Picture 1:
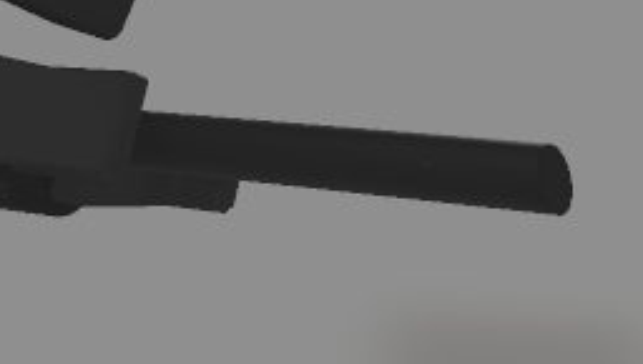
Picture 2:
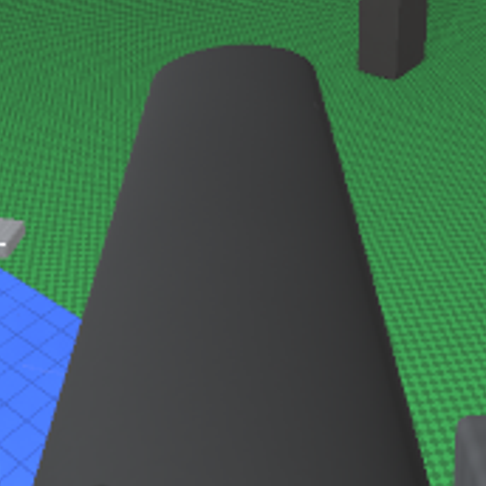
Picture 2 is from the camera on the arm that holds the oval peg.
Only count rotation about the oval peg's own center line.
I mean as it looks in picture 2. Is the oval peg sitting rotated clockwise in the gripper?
No

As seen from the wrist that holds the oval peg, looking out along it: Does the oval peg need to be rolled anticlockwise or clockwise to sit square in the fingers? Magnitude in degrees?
Clockwise, 4°

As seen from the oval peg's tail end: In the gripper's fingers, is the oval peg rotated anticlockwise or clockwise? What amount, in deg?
Anticlockwise, 4°
